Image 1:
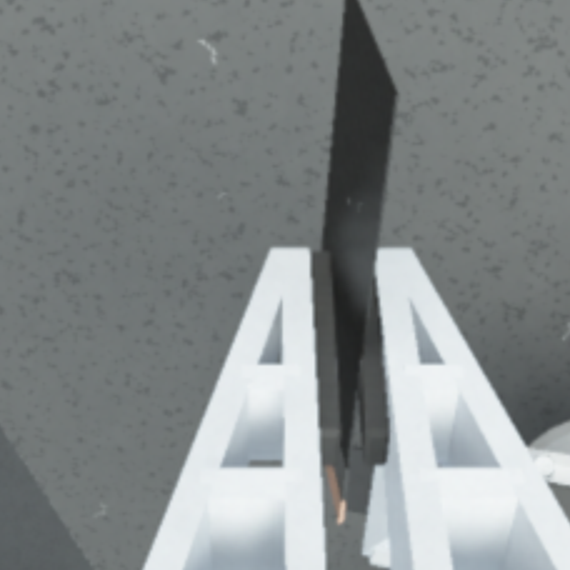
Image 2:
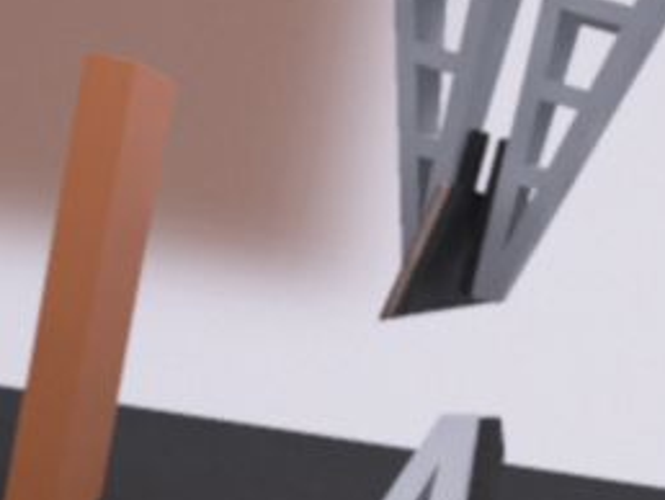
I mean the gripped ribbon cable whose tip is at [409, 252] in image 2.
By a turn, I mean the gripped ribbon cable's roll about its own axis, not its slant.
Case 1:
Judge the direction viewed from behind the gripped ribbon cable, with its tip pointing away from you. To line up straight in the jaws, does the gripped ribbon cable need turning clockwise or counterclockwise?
clockwise
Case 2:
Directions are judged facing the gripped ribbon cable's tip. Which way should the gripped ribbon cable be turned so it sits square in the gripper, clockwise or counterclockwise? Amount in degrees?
counterclockwise, 9°
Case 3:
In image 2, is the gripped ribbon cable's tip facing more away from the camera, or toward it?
toward
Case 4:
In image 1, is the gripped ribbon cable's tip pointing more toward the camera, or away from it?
away
